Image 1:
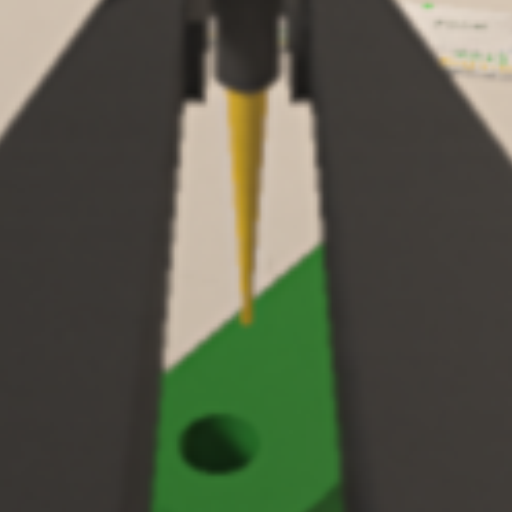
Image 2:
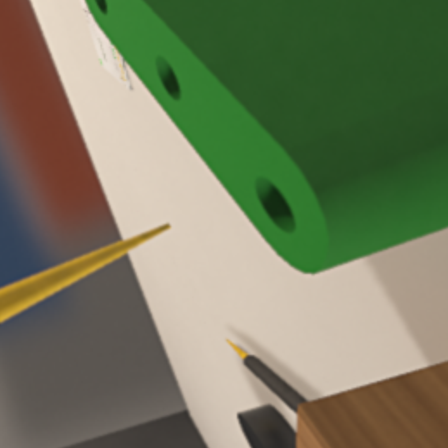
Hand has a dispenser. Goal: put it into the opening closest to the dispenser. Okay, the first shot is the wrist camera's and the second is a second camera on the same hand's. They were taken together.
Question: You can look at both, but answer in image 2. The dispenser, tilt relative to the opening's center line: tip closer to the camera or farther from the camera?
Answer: farther
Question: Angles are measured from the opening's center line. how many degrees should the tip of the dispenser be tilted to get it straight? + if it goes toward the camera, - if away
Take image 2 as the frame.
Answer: +7.7°
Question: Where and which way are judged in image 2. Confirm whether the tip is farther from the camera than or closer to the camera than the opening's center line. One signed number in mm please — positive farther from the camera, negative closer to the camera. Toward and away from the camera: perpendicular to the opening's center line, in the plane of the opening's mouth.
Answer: -1.6
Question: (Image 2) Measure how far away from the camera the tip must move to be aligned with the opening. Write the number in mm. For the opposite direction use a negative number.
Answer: 1.6
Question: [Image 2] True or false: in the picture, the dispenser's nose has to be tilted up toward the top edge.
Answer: False
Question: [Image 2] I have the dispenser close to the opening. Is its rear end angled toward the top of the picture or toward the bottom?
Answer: Bottom
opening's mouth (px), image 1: (218, 443)
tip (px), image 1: (246, 321)
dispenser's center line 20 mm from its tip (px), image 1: (247, 178)
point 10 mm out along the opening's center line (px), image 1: (218, 366)
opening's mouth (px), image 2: (274, 204)
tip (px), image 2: (169, 225)
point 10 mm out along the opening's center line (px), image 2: (211, 229)
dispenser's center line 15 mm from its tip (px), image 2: (87, 264)
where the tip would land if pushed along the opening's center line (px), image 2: (268, 186)
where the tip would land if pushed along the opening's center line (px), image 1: (246, 443)
